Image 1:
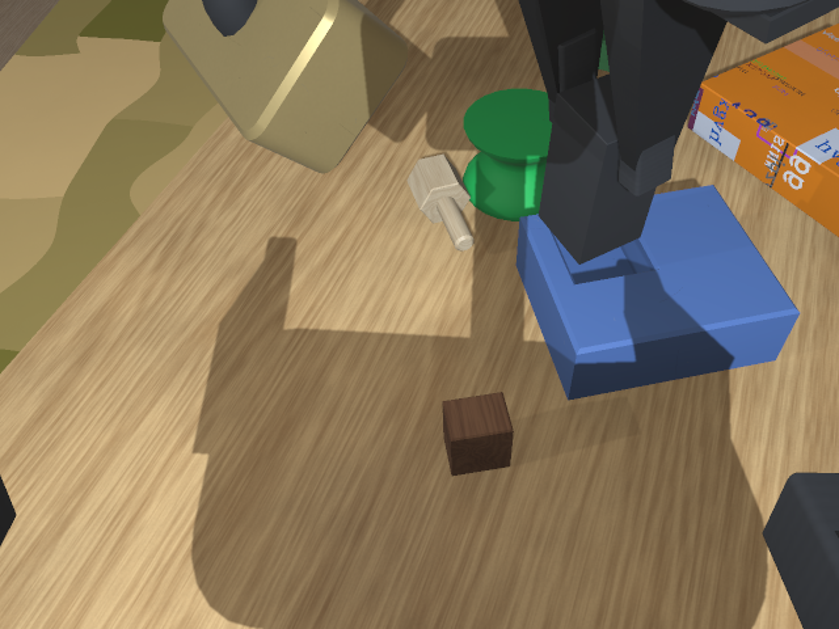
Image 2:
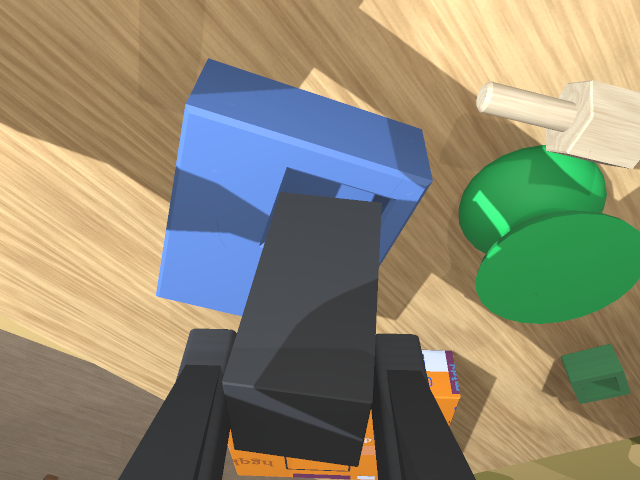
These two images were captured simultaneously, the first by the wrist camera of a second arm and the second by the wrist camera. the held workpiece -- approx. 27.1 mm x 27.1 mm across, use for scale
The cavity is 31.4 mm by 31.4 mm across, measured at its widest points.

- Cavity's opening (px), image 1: (601, 245)
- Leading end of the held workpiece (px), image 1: (588, 227)
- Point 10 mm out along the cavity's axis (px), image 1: (605, 226)
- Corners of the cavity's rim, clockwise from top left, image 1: (550, 224), (625, 212), (656, 267), (576, 281)
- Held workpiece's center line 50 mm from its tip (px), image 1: (612, 123)
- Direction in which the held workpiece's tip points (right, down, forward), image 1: [0.02, 0.58, 0.82]
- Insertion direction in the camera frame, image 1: [0.04, 0.64, 0.77]
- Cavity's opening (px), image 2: (324, 224)
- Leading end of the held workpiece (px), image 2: (328, 234)
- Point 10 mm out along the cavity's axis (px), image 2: (323, 246)
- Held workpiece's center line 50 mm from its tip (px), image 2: (301, 392)
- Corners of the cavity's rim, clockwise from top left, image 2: (290, 171), (391, 201), (352, 268), (263, 245)
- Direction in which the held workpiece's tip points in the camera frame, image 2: [0.12, -0.67, 0.74]
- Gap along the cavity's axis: 12 mm
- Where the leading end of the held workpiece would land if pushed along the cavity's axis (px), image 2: (329, 207)
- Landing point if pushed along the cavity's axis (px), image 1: (584, 250)

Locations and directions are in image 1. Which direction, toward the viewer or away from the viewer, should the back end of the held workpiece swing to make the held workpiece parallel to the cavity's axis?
Away

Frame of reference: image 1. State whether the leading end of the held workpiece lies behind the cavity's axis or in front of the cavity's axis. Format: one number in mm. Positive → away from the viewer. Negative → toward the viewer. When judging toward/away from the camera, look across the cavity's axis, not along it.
-4

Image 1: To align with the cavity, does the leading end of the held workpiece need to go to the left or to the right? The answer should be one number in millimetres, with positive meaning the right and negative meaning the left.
6

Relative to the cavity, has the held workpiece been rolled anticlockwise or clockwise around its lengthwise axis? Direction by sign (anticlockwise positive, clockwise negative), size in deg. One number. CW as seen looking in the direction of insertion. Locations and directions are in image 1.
16

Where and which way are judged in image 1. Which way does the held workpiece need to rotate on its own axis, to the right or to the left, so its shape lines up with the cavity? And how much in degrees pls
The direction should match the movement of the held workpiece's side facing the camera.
Left, 16°

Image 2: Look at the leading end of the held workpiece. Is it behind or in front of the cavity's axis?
In front
